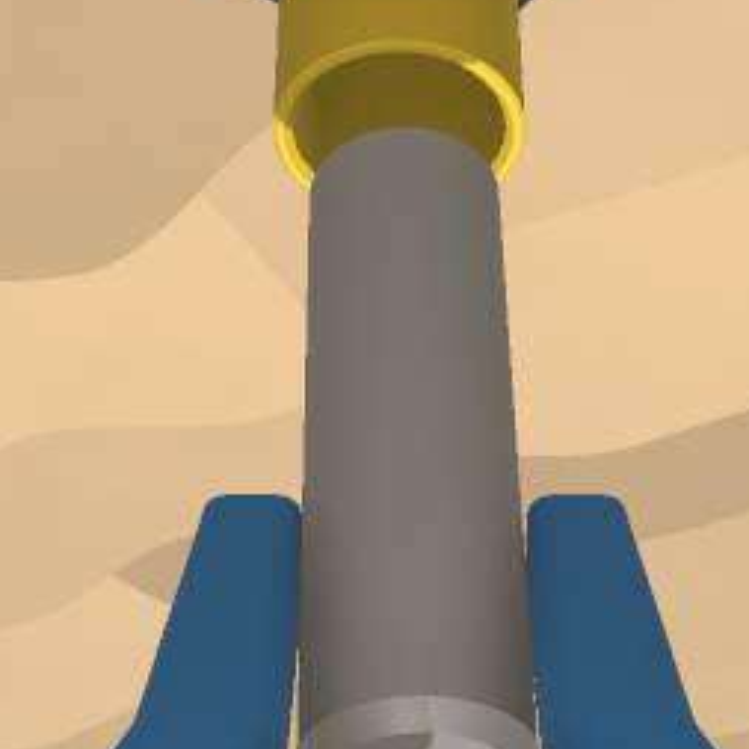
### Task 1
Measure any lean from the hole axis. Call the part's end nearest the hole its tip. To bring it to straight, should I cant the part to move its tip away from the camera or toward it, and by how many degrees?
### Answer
Tip toward the camera, 5.6°
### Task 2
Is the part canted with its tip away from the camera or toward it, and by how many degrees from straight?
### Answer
Tip away from the camera, 5.6°
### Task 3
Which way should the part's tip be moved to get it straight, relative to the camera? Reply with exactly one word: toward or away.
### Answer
toward
